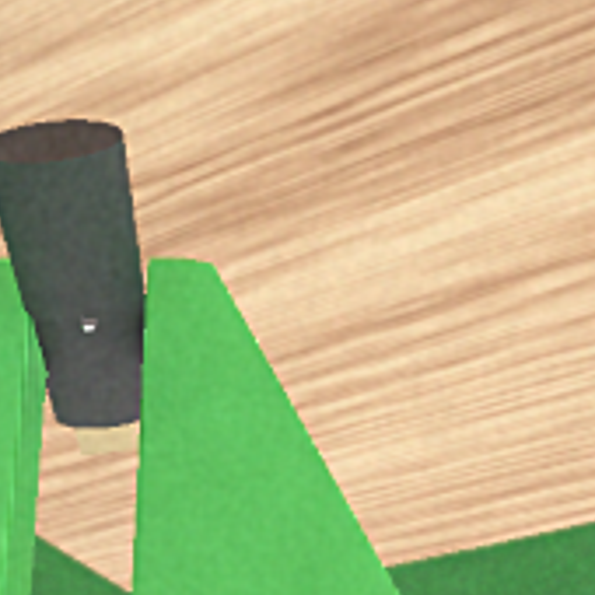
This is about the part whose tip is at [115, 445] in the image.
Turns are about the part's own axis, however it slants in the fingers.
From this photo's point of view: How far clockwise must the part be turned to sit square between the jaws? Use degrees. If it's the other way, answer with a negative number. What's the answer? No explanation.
+8
